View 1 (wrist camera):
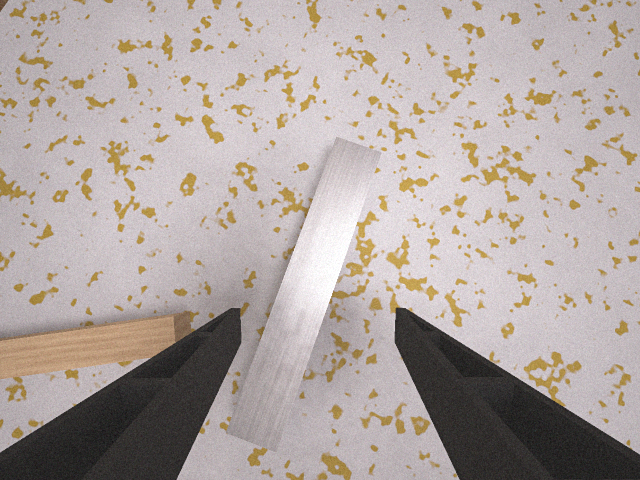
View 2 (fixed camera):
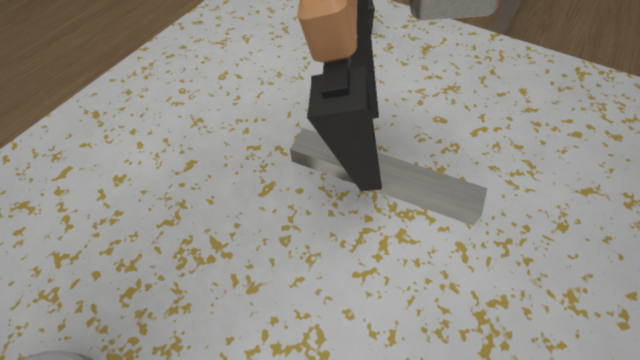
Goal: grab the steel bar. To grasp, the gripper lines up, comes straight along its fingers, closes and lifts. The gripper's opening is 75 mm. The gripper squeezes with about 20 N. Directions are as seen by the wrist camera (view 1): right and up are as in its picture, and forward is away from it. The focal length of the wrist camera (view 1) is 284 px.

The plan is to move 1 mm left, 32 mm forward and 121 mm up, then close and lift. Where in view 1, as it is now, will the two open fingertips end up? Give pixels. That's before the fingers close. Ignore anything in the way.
(253, 107) and (378, 107)

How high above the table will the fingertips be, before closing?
38 mm

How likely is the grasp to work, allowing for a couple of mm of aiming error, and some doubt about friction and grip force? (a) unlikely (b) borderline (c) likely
a

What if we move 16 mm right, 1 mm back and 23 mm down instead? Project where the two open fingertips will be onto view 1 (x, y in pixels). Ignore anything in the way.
(272, 374) and (428, 373)

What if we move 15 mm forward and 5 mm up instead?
(249, 308) and (388, 307)
